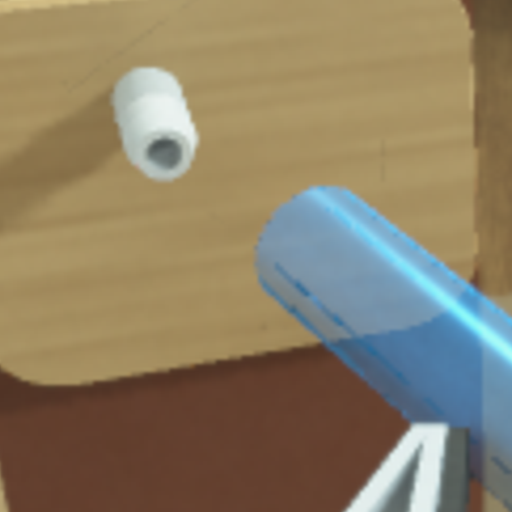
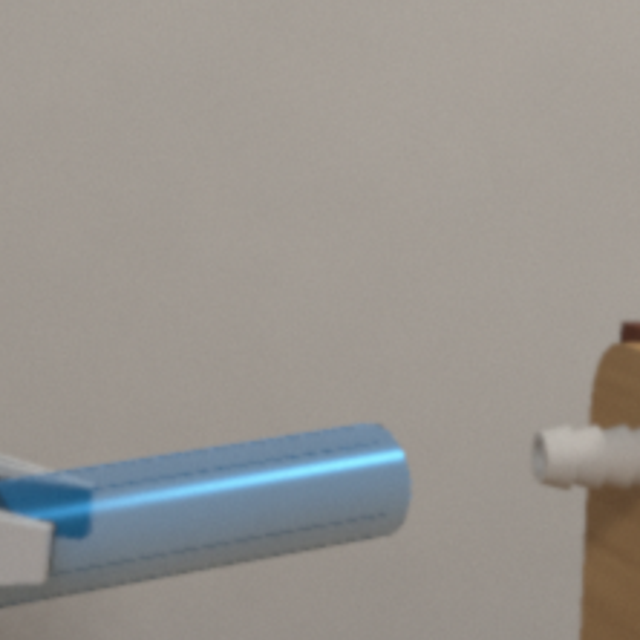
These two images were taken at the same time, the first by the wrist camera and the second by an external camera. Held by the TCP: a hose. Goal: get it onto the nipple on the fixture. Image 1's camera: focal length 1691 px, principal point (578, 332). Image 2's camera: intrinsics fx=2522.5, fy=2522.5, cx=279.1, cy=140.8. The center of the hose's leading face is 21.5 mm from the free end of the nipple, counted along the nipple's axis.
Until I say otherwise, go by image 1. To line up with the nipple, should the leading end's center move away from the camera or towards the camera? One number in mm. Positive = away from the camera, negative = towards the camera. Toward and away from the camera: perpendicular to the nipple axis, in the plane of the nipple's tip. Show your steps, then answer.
Image 1: leading end at (310, 243), nipple at (164, 154)
Image 2: leading end at (378, 478), nipple at (539, 457)
Let g be the gap along the axis, d the offset away from image 1's camera, and s the offset to the right in image 1
s ≈ 10.2 mm
In image 1 it looks 11.3 mm out along the axis: 0.44 g + 0.89 d - 0.06 s = 11.3
In image 2 it looks 17.1 mm out along the axis: 0.95 g - 0.01 d - 0.32 s = 17.1
Solving: g = 21.5 mm, d = 2.8 mm
Answer: -2.8

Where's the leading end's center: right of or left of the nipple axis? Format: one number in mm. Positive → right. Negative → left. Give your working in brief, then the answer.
Leading end at (310, 243), nipple at (164, 154)
Gap along the axis ≈ 21.5 mm
Pushed straight on, it lands at (268, 144)
Its miss has a component of 101.2 px right
Scale that way ≈ 9.97 px/mm
Offset = 101.2 / 9.97 = 10.2 mm
Answer: 10.2

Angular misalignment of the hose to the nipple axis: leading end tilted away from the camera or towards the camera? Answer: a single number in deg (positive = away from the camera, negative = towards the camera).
-9

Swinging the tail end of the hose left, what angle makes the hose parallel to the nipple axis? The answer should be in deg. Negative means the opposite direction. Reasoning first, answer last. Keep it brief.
Leading end at (310, 243)
20 mm back along its center line: (436, 349)
If it were straight, that would be at (358, 357)
The difference has a component of 78.1 px right
At about 11.91 px/mm, that's 78.1 / 11.91 = 6.6 mm
Its tail end leans asin(6.6 / 20) = 19° that way, so its leading end points left
Answer: 19
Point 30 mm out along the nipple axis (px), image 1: (209, 303)
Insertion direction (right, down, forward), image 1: [-0.33, -0.51, 0.79]
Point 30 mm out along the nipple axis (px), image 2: (280, 457)
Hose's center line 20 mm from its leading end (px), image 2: (220, 506)
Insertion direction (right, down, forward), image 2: [0.97, 0.03, 0.22]
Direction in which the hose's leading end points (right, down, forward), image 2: [0.83, -0.07, 0.55]
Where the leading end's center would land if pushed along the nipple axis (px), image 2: (570, 478)

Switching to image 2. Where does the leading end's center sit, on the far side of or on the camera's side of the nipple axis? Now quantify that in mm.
10.2 mm to the camera's side

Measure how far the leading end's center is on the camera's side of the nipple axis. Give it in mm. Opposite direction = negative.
10.2
